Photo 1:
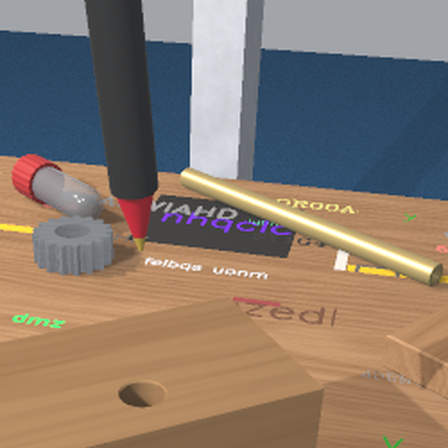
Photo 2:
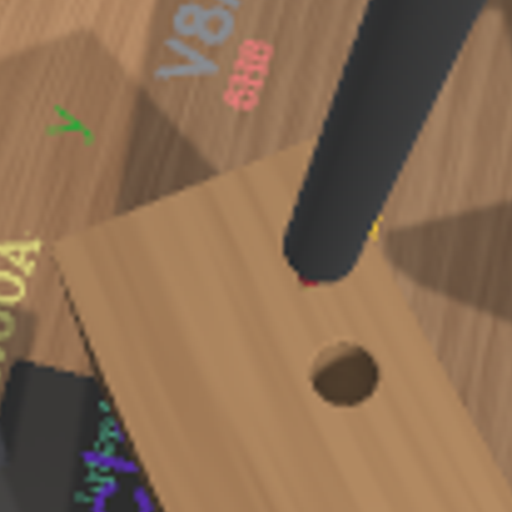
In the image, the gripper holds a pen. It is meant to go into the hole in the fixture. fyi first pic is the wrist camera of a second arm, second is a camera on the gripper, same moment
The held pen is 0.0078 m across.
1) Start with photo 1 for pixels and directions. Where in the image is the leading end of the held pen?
[141, 249]

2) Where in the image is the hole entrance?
[142, 393]

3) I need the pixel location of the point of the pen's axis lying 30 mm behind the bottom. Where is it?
[121, 71]

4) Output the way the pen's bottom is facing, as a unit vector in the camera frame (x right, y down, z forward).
[0.07, 0.73, 0.68]

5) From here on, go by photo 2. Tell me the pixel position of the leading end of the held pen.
[305, 286]

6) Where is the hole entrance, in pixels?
[344, 372]

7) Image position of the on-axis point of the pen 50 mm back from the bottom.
[397, 66]

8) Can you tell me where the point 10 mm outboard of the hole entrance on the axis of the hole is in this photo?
[345, 341]

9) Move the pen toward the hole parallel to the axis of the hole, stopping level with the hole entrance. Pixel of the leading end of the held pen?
[306, 374]

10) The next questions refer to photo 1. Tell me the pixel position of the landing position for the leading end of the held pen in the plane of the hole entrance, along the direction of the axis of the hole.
[142, 379]

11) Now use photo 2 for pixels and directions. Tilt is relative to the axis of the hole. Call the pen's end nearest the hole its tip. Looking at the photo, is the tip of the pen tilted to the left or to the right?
To the left.

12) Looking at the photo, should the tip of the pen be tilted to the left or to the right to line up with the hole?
To the right.

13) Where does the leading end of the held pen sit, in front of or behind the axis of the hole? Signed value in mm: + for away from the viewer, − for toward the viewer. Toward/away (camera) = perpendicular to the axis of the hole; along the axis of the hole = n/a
0

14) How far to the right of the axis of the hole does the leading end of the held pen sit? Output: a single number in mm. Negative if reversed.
-5

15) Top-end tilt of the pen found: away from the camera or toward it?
The top end is tilted 4.4° toward the camera.

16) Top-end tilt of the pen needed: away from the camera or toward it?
The top end needs tilting 4.4° away from the camera.

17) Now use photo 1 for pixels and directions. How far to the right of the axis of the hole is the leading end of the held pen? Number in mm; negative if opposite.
0
